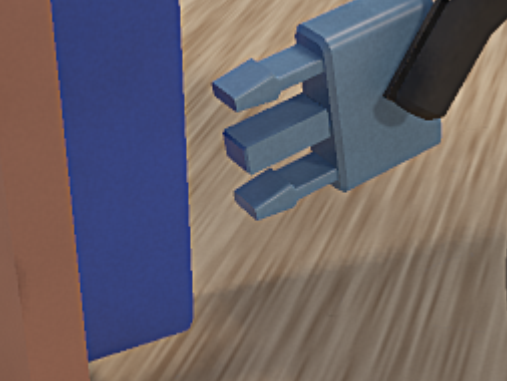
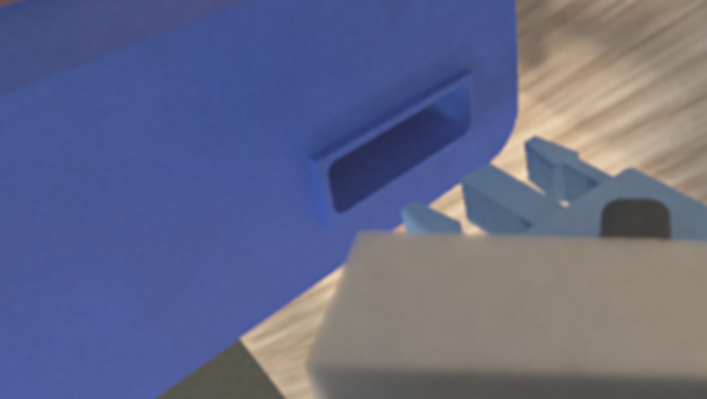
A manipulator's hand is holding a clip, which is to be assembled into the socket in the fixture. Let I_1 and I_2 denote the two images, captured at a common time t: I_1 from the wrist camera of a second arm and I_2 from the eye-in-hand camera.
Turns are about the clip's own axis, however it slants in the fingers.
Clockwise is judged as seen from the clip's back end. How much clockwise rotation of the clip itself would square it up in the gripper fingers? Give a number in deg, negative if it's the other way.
+0.7

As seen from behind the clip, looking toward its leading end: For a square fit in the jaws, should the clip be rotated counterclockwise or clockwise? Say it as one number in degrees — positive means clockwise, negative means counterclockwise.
+0.7
